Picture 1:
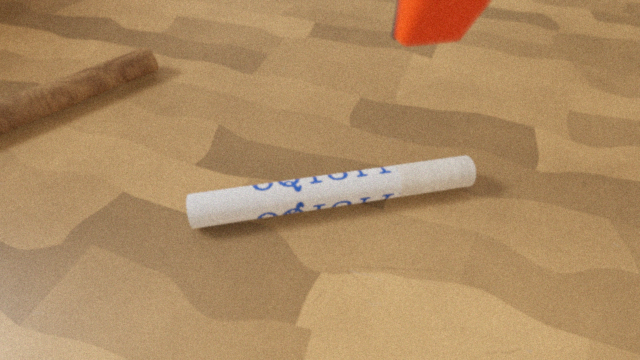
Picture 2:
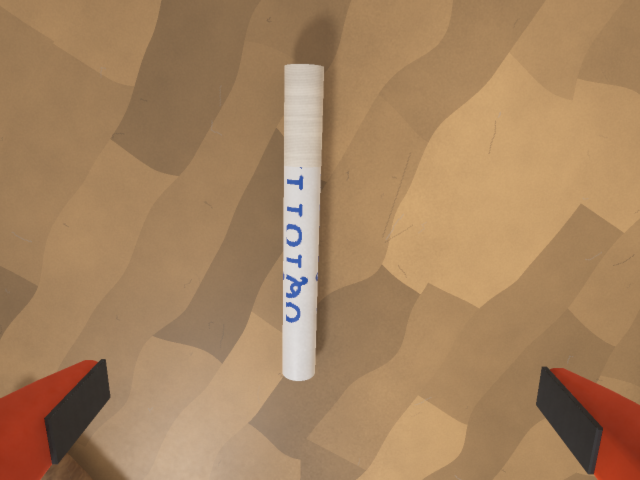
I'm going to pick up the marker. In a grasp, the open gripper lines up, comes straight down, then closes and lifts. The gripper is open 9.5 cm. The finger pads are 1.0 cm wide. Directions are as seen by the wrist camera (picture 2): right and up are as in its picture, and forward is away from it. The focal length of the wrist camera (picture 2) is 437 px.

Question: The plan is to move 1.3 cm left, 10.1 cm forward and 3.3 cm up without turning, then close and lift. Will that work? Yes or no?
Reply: Yes
